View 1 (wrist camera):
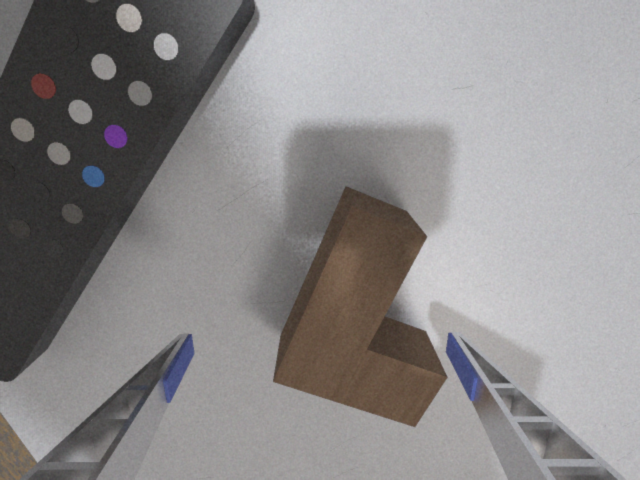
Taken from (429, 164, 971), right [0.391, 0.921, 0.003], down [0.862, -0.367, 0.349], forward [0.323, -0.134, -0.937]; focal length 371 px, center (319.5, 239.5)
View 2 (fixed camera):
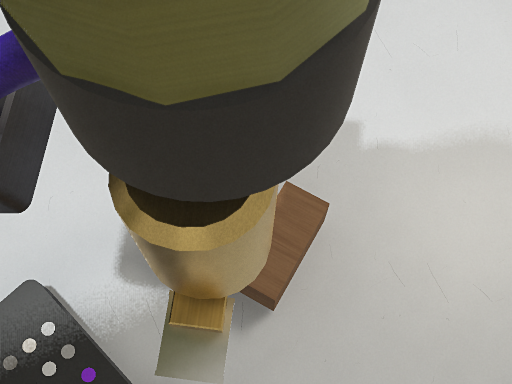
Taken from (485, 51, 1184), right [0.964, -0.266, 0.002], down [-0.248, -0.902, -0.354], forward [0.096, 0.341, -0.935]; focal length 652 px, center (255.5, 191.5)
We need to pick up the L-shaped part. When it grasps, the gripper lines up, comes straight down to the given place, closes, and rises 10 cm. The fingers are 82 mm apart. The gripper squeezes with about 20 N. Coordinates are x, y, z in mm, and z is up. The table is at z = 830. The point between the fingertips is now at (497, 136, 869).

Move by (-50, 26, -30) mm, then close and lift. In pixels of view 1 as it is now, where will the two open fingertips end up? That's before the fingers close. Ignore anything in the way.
(215, 155) and (452, 154)

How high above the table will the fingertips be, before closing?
10 mm

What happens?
The fingers miss it, and close on air.
